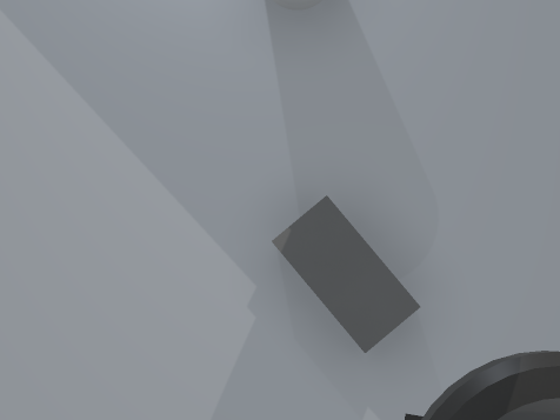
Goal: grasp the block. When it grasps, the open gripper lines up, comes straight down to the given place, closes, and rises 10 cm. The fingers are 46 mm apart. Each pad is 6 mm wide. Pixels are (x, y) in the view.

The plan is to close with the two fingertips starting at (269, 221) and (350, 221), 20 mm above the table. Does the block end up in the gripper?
No
